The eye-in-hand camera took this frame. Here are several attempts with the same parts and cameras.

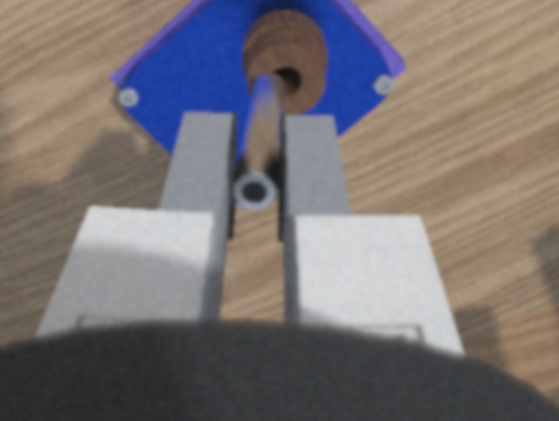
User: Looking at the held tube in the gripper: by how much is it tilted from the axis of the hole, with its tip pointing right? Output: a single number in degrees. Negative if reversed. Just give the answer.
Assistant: 3
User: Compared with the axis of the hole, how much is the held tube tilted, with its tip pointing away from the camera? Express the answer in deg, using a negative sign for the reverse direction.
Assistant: 2
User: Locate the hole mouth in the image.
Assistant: (286, 82)
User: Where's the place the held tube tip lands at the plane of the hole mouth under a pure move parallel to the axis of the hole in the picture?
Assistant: (269, 77)
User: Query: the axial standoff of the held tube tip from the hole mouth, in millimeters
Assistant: 8 mm

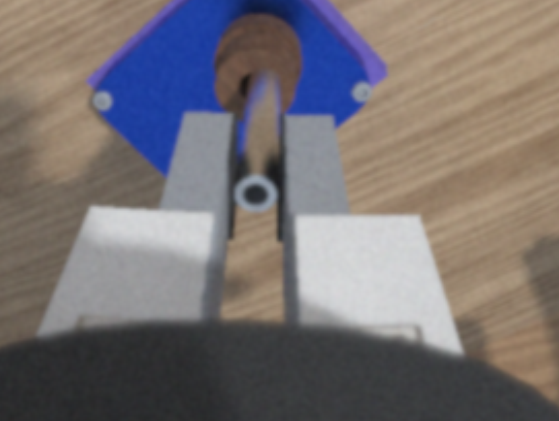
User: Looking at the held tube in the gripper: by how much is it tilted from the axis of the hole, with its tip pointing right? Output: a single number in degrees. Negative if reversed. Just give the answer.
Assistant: 0
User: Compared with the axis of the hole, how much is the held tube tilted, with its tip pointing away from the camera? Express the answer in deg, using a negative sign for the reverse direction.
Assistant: 0
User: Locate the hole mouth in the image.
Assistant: (254, 88)
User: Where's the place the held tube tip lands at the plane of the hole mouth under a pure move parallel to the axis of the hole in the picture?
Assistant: (265, 80)
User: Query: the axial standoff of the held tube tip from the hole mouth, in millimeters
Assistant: 2 mm

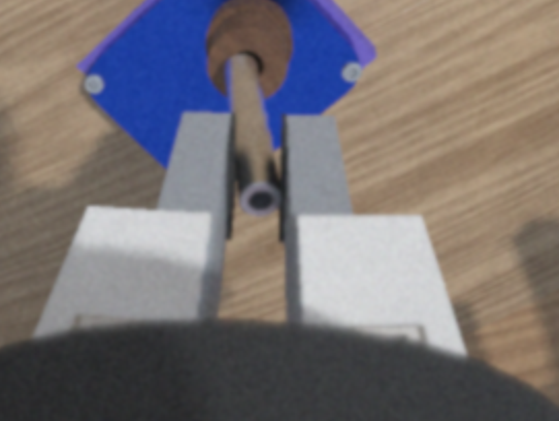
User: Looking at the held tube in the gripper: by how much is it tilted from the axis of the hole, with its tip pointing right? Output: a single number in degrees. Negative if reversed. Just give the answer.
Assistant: -7
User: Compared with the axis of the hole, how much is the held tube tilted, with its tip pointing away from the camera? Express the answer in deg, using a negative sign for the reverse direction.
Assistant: -6
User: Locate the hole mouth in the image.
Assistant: (247, 66)
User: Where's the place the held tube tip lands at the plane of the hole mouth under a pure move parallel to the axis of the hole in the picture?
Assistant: (241, 60)
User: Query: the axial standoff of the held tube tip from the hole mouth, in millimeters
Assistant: 6 mm

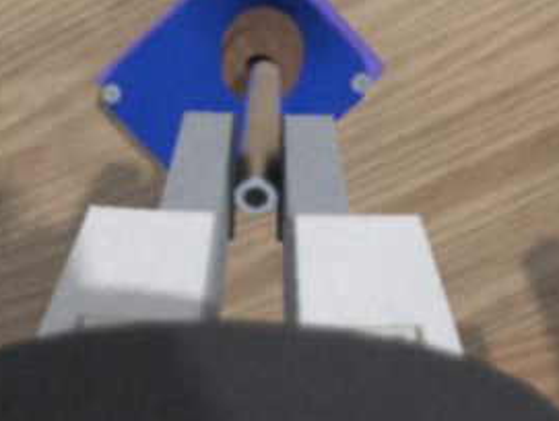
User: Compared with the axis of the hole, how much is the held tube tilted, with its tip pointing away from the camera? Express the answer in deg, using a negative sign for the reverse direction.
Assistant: -9
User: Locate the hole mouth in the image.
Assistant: (259, 69)
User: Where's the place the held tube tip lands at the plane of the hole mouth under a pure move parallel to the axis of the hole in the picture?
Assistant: (266, 63)
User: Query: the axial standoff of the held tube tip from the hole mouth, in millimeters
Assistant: 14 mm

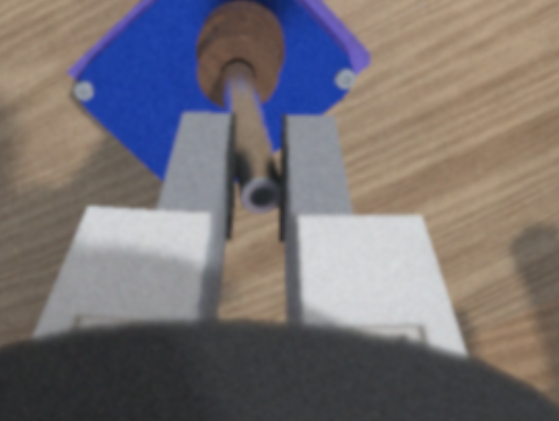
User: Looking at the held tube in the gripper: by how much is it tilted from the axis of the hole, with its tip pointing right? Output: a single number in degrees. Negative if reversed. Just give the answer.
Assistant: -8
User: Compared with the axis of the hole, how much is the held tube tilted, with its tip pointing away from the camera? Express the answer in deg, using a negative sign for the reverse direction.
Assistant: -2
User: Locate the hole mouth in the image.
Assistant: (237, 74)
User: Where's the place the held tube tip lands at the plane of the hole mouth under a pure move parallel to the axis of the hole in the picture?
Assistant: (237, 74)
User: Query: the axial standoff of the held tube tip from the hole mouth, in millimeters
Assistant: 2 mm

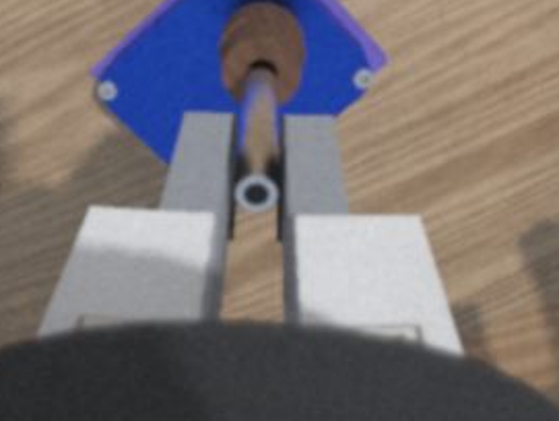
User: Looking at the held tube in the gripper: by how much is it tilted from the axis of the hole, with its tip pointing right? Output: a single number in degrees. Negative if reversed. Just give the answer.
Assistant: 0
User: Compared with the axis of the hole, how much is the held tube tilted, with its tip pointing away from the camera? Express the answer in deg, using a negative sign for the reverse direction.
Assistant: 0
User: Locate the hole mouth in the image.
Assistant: (261, 74)
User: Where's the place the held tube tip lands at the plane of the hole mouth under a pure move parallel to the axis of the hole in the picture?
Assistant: (261, 74)
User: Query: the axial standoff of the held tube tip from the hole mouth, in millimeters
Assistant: 7 mm

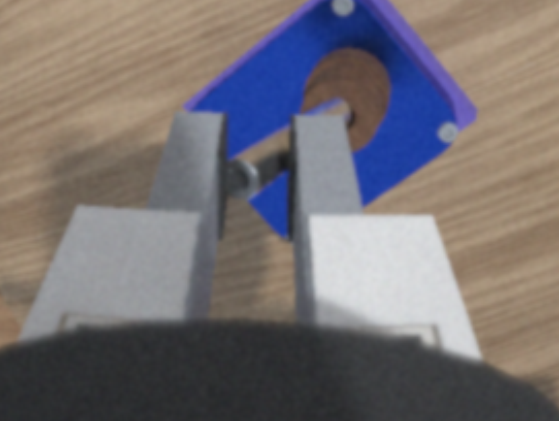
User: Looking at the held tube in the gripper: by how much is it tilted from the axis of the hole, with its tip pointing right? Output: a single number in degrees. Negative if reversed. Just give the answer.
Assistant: 14
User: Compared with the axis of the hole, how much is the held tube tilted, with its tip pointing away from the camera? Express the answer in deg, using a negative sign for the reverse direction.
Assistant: 1
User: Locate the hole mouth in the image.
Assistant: (338, 118)
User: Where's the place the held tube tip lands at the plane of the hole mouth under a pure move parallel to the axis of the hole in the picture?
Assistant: (339, 104)
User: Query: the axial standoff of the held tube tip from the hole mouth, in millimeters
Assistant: 8 mm

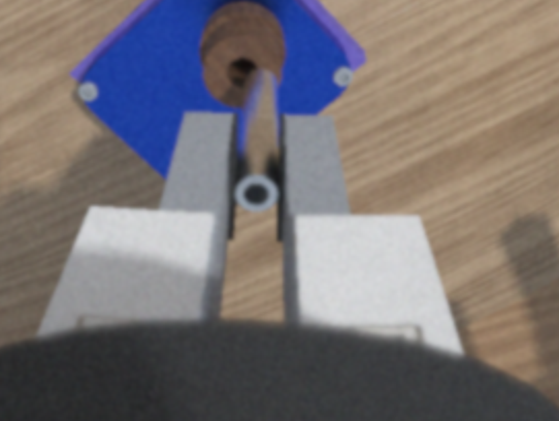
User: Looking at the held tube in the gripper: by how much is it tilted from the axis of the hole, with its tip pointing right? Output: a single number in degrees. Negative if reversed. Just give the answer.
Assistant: 2
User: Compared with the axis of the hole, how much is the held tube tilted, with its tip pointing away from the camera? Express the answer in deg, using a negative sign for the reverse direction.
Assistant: 0
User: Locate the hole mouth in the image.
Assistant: (242, 73)
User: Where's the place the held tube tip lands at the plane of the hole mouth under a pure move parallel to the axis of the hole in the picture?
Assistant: (260, 73)
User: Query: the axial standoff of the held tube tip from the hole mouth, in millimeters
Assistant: 8 mm
